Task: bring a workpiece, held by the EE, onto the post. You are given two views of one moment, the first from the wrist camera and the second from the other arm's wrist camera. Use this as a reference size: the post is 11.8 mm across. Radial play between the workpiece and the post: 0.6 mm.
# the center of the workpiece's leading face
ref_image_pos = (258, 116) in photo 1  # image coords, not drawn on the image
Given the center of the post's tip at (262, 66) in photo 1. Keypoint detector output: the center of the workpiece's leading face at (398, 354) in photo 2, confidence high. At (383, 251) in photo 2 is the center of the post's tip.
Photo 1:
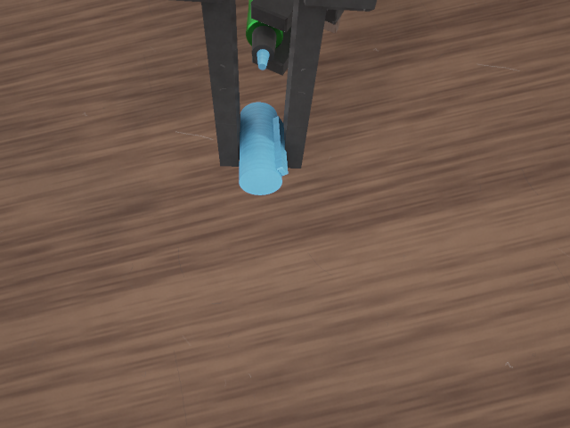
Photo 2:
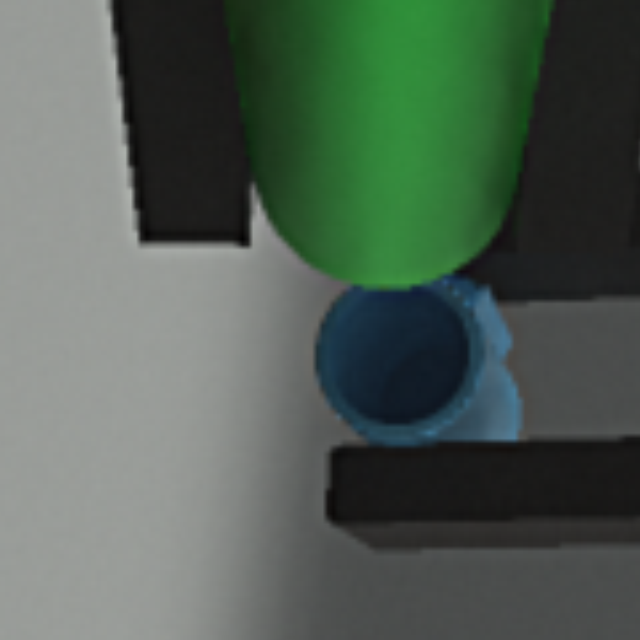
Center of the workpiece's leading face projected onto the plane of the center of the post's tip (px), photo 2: (403, 252)
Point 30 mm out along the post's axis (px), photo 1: (258, 119)
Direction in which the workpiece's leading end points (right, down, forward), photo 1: [-0.05, -0.84, 0.53]
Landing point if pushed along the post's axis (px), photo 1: (262, 64)
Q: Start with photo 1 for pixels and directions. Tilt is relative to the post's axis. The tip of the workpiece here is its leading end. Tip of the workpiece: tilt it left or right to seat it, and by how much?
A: Right by 4°
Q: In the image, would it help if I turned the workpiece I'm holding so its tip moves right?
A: Yes
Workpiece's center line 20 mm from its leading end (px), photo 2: (429, 391)
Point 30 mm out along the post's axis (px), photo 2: (381, 355)
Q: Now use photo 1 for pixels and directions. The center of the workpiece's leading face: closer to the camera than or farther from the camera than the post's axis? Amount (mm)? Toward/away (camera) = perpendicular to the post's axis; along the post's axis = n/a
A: 1.5 mm closer
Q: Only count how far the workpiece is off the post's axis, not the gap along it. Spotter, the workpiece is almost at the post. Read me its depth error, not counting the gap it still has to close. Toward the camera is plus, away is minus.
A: +1.5 mm
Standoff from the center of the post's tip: 29.7 mm
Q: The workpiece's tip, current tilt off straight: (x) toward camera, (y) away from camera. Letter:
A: y
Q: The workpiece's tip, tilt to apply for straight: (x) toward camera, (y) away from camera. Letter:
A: x
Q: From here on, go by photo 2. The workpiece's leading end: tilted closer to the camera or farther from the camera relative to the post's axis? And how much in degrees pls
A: 5° closer
